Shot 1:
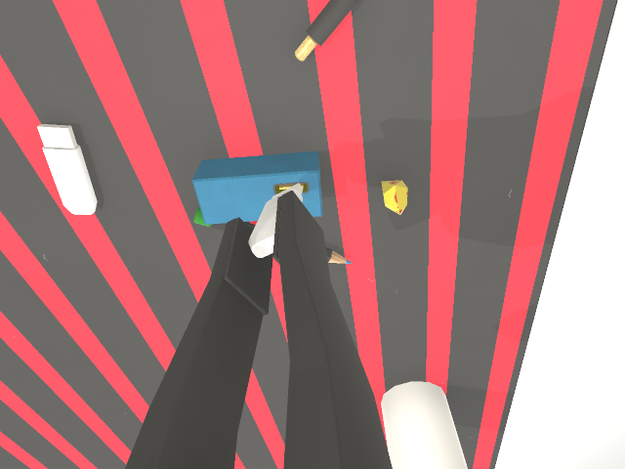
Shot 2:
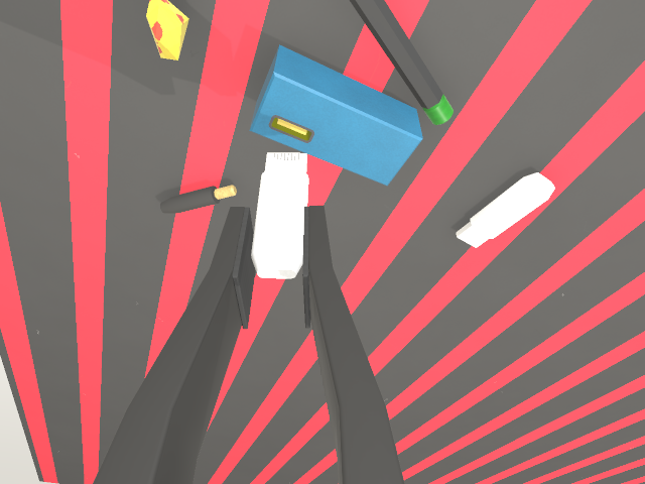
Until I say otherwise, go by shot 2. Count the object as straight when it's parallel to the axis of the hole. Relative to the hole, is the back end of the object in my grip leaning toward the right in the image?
Yes
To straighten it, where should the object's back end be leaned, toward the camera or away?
It should be leaned toward the camera.
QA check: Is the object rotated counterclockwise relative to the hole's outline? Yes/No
Yes
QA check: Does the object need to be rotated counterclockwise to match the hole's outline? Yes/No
No
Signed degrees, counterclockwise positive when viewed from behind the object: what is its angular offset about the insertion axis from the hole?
+26
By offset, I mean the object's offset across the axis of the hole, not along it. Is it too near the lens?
No
